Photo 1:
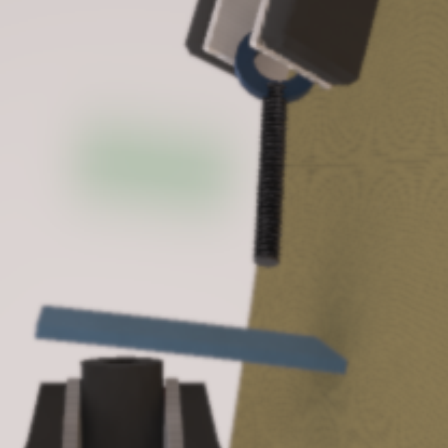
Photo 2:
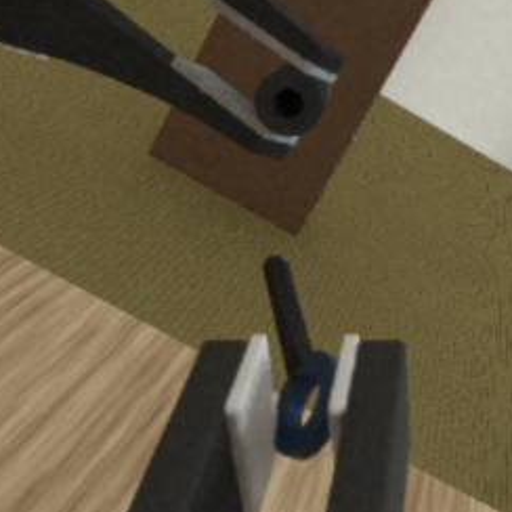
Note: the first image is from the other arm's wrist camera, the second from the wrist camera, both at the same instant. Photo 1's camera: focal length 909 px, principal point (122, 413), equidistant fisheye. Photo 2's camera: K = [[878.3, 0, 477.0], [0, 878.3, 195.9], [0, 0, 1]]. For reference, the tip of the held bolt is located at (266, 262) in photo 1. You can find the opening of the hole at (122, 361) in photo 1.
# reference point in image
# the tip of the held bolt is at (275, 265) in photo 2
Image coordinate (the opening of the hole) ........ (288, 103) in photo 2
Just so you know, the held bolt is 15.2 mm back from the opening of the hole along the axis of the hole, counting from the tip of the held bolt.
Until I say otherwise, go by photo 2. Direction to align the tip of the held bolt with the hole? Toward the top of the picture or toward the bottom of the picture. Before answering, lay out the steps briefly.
Leading end at (275, 265), hole at (288, 103)
Gap along the axis ≈ 15.2 mm
Pushed straight in, it lands at (283, 244)
Its miss has a component of 140.2 px toward the bottom of the picture
Scale that way ≈ 4.92 px/mm
Offset = 140.2 / 4.92 = 28.5 mm
Final answer: up

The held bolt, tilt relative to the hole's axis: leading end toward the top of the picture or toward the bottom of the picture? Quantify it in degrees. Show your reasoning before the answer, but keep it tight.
Leading end at (275, 265)
30 mm back along its center line: (300, 363)
If it were straight, that would be at (254, 320)
The difference has a component of 49.8 px toward the bottom of the picture
At about 6.07 px/mm, that's 49.8 / 6.07 = 8.2 mm
Its tail end leans asin(8.2 / 30) = 16° that way, so its leading end points toward the top of the picture
Final answer: up, 16 deg

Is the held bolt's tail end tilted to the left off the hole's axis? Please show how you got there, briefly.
Leading end at (275, 265)
30 mm back along its center line: (300, 363)
If it were straight, that would be at (254, 320)
The difference has a component of 42.1 px to the right
At about 6.54 px/mm, that's 42.1 / 6.54 = 6.4 mm
Its tail end leans asin(6.4 / 30) = 12° that way, so its leading end points to the left
Final answer: no
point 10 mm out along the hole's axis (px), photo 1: (121, 297)
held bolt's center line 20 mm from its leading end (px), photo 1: (272, 158)
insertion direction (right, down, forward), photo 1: [0.01, 0.98, 0.18]
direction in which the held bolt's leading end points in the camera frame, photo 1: [-0.10, 0.98, -0.16]
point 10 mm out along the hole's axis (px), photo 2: (283, 109)
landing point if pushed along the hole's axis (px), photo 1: (265, 350)

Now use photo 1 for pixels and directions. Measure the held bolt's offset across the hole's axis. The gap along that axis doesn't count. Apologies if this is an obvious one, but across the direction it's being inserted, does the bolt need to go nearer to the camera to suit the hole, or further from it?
nearer

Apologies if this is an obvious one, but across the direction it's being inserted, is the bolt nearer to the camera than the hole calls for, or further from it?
further

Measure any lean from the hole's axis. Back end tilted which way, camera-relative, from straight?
Away from the camera.

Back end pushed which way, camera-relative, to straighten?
Toward the camera.
